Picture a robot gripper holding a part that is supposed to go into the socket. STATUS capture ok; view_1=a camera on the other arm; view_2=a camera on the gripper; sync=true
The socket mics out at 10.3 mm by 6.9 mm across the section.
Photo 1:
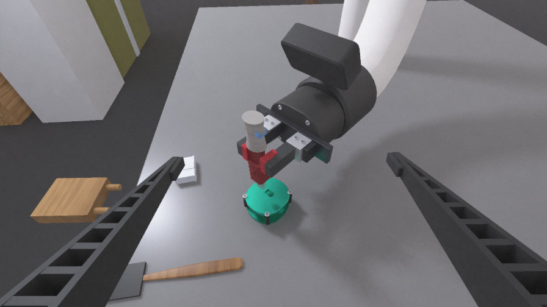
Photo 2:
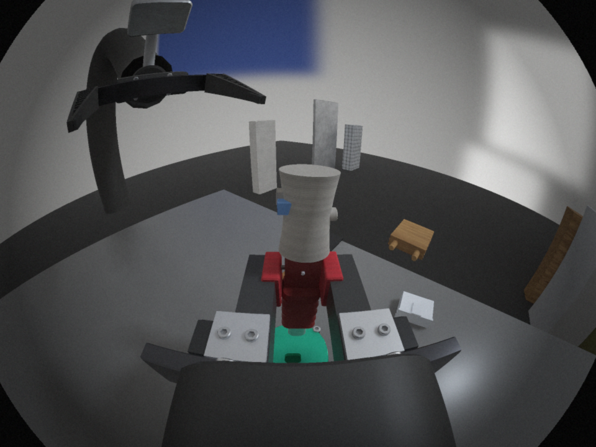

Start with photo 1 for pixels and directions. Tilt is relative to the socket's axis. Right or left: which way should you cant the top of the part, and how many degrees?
Right, 2.1 degrees
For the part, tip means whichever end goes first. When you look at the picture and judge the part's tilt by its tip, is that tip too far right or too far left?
The tip is too far right.
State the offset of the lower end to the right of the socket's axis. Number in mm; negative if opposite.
-7.8
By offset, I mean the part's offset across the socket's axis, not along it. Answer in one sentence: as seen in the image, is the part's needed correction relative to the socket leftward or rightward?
Its needed correction is rightward.
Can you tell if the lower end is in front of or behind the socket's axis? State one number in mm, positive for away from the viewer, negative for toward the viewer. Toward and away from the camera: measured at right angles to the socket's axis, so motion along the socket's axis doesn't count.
-4.6
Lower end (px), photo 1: (261, 187)
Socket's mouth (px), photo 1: (269, 193)
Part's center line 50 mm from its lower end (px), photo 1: (257, 153)
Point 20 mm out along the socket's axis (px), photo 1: (269, 182)
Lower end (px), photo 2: (296, 332)
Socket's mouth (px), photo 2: (292, 358)
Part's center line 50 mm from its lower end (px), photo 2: (302, 270)
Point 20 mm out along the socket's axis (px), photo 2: (293, 344)
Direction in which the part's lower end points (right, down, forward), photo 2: [-0.03, 0.88, 0.48]
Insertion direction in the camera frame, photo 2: [0.00, 0.87, 0.50]
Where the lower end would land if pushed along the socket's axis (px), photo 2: (295, 345)
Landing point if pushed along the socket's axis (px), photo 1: (262, 197)
